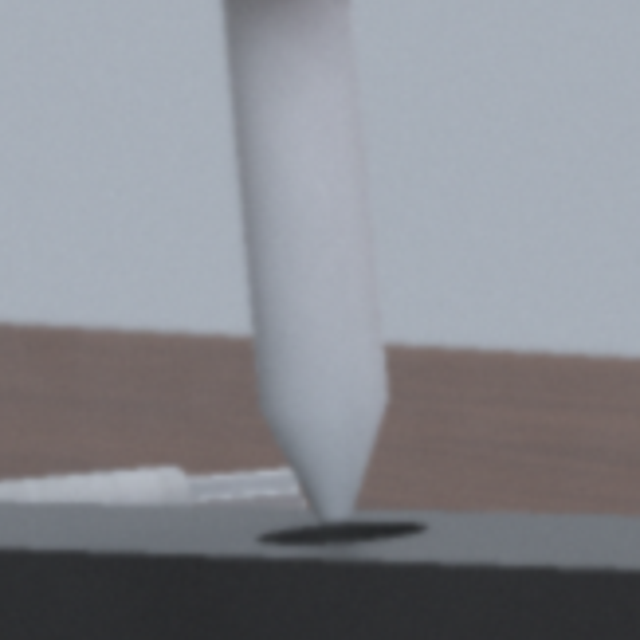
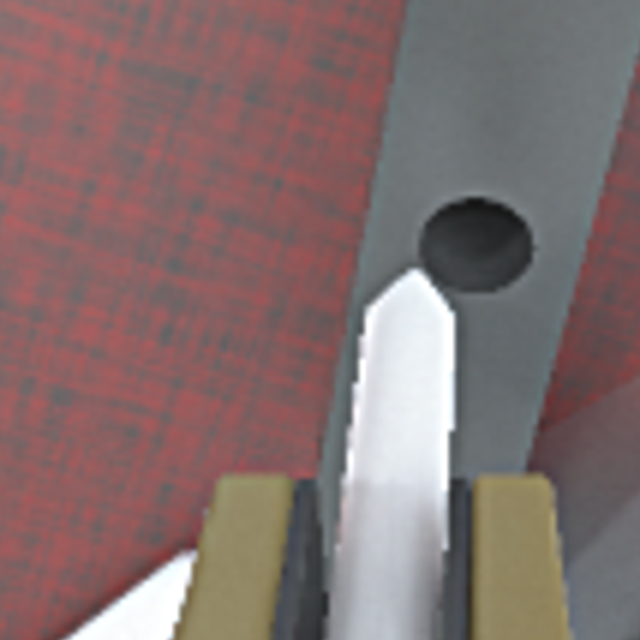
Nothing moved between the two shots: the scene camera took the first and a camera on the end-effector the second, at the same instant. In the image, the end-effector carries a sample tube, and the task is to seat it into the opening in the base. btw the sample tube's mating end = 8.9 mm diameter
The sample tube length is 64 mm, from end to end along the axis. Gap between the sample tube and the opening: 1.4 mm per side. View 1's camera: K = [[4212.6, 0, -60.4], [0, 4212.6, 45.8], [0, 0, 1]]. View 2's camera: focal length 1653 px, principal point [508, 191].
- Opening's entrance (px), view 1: [341, 533]
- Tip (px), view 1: [334, 518]
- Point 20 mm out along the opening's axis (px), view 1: [318, 238]
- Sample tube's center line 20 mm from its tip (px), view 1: [307, 231]
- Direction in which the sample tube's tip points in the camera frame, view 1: [0.09, 1.00, -0.02]
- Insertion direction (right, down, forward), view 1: [0.08, 1.00, 0.00]
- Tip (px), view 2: [414, 279]
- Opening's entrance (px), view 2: [476, 246]
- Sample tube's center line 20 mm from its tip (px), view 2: [403, 404]
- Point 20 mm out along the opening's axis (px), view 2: [472, 366]
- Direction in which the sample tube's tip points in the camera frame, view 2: [0.00, -0.53, 0.85]
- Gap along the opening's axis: 0.2 mm
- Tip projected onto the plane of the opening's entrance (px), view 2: [414, 278]
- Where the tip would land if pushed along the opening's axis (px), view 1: [334, 521]
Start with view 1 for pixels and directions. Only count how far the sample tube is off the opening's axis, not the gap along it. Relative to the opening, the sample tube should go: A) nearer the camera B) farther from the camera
A
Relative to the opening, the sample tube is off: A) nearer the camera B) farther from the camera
B
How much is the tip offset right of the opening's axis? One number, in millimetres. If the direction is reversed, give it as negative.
-0.4
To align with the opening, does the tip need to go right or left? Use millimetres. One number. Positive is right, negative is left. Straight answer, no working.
0.4
